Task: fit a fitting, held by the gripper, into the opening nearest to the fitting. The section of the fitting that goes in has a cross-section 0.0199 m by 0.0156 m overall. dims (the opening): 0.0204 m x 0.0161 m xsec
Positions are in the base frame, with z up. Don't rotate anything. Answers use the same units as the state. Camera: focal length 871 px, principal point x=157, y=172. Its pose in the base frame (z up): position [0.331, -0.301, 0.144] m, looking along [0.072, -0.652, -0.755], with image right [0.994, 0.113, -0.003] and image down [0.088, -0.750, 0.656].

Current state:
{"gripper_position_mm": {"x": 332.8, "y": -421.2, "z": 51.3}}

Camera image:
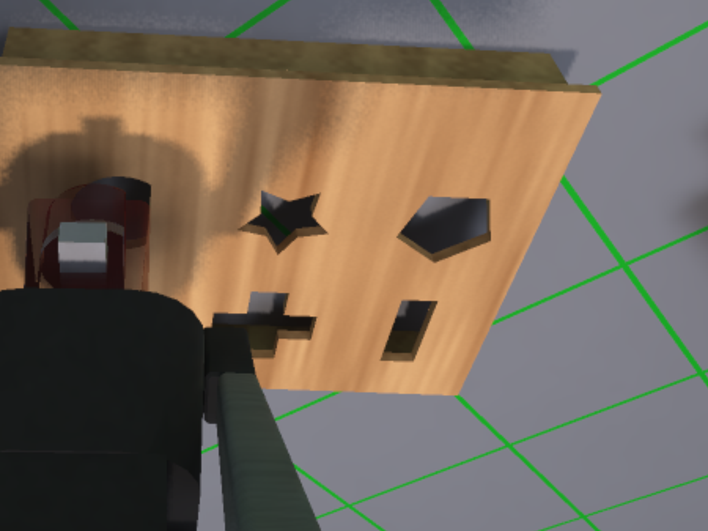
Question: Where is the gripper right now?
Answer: {"x": 332.8, "y": -421.2, "z": 51.3}
